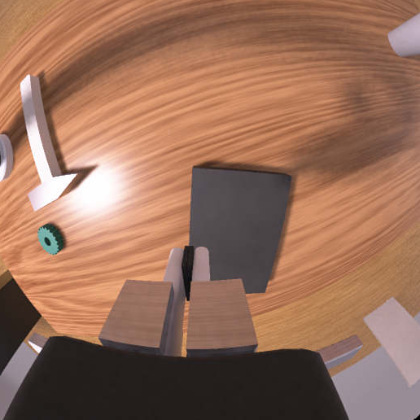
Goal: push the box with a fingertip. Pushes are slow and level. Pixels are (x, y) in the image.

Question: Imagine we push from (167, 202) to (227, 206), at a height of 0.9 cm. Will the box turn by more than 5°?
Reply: Yes

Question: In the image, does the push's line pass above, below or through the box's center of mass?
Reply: Above it

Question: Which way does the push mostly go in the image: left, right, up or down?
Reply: right
